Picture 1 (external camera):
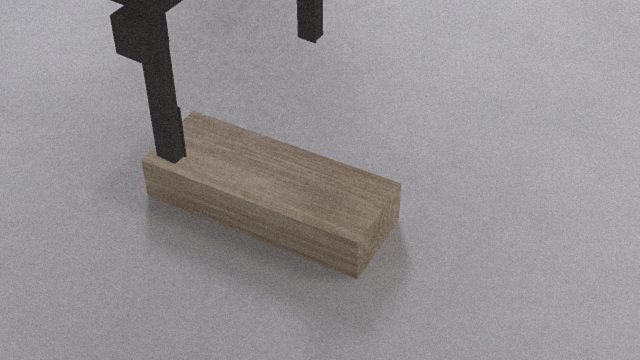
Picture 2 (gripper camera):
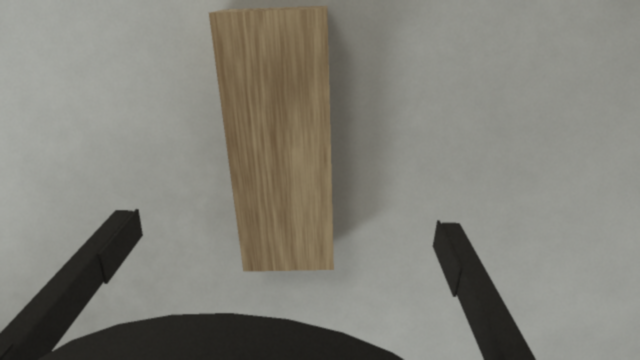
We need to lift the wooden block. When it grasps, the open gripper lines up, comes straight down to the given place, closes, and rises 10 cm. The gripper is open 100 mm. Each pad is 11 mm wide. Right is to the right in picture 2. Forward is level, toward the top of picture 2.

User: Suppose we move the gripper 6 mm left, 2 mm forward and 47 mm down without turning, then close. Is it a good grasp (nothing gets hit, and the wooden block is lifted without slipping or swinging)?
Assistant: No.
